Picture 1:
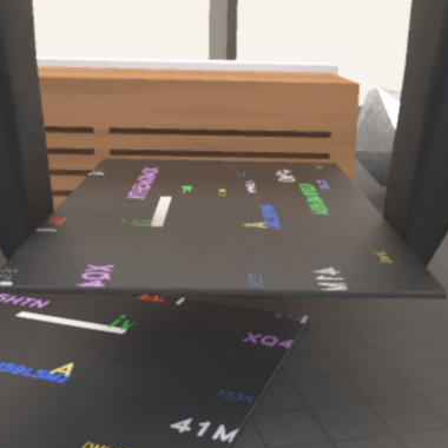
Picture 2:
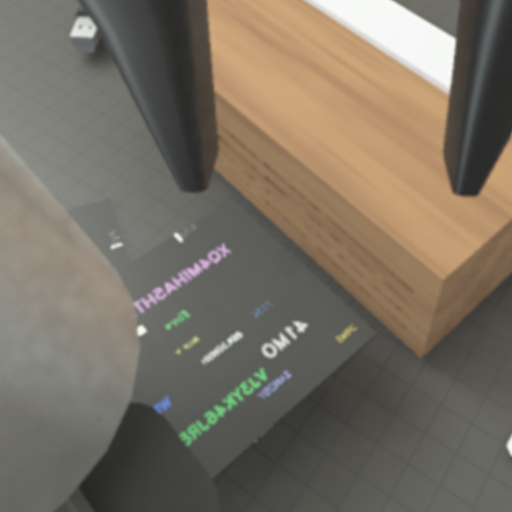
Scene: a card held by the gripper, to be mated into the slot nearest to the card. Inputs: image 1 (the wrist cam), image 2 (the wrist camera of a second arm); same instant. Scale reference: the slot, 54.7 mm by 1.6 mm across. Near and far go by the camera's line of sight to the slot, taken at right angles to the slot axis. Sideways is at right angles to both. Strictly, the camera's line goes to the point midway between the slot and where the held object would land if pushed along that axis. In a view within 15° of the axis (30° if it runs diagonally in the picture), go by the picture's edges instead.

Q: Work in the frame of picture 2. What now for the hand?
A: It's lined up and straight, so guide it straight in.
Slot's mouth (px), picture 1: [220, 154]
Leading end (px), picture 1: [220, 162]
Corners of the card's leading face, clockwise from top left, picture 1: [109, 158], [329, 162], [329, 166], [109, 162]
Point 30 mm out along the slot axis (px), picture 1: [219, 178]
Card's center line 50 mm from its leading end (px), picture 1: [219, 215]
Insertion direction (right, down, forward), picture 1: [-0.02, -0.24, 0.97]
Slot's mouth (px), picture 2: [332, 236]
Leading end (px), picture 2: [299, 260]
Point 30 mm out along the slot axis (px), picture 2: [240, 305]
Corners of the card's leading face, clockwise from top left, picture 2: [236, 200], [373, 328], [373, 330], [236, 202]
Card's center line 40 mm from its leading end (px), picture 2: [162, 362]
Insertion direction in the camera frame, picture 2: [0.72, -0.46, 0.52]
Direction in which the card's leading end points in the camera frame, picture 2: [0.72, -0.46, 0.52]
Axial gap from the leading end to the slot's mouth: 11.3 mm
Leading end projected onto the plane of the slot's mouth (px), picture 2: [332, 236]
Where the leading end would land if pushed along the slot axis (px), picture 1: [220, 154]
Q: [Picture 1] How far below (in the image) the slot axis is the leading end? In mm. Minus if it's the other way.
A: 0.0
